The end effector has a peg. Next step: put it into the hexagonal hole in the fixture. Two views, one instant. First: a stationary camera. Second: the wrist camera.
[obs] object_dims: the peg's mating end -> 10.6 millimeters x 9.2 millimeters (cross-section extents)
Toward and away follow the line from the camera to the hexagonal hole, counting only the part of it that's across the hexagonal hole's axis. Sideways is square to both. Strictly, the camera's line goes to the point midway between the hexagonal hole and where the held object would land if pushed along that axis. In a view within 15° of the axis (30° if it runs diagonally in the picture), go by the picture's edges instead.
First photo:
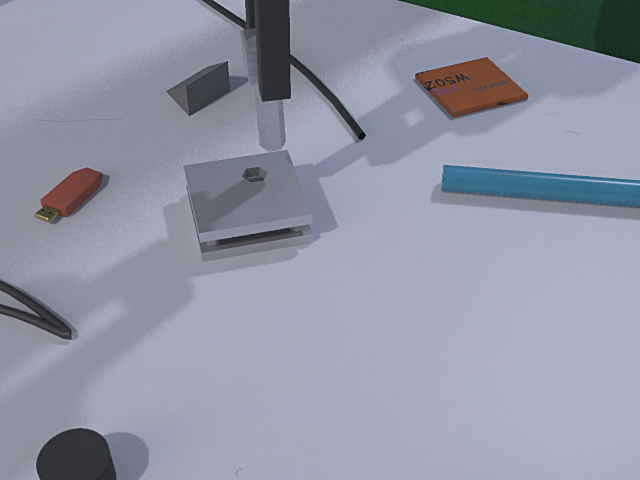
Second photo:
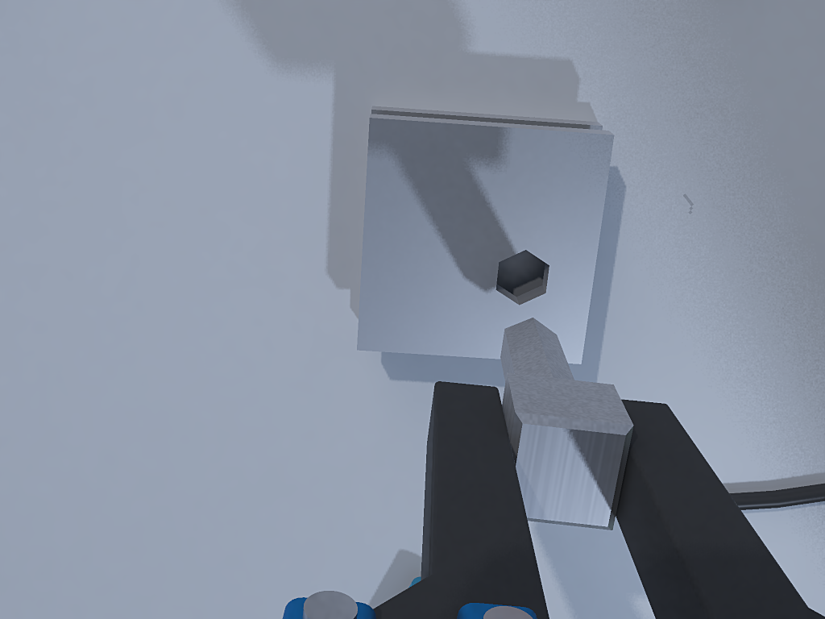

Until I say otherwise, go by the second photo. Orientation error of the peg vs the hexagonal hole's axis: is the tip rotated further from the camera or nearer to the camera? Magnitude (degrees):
further, 3°

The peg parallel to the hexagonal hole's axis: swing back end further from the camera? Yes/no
yes
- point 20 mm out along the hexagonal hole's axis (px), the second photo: [536, 314]

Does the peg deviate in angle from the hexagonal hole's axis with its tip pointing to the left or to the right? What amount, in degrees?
right, 1°
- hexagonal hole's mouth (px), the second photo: [522, 277]
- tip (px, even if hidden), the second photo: [528, 344]
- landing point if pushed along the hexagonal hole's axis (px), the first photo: [274, 171]

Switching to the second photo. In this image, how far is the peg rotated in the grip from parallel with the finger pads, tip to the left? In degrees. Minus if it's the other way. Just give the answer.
-2
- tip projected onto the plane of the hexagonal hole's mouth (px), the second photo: [519, 318]

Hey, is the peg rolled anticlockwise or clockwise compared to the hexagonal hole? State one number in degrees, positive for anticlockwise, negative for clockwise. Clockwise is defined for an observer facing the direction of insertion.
-2

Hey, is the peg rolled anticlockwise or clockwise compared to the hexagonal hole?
clockwise
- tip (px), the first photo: [273, 144]
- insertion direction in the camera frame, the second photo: [-0.01, -0.34, 0.94]
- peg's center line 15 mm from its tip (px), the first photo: [270, 114]
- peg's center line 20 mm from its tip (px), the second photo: [540, 387]

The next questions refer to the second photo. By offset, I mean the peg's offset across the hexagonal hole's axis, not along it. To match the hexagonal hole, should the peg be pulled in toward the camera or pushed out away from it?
Pulled in

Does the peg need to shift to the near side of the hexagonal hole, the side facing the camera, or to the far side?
near
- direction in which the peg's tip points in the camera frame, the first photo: [0.04, 0.71, 0.70]
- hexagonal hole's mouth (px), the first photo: [254, 174]
